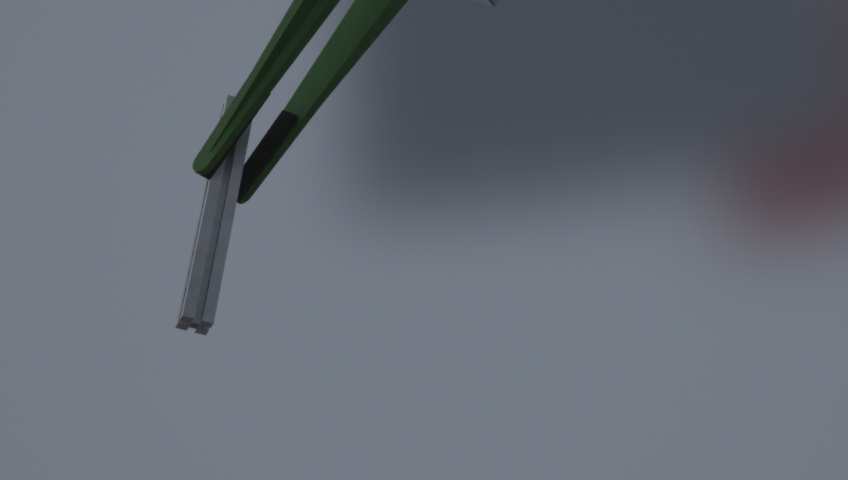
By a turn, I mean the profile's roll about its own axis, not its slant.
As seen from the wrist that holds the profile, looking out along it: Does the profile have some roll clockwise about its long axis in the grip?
yes
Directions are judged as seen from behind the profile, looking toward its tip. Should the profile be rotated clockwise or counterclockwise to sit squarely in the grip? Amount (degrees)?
counterclockwise, 31°
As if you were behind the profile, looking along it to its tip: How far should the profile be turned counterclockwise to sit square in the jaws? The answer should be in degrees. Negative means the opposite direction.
31
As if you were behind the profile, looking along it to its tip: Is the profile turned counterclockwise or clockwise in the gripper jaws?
clockwise
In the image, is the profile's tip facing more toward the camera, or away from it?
toward
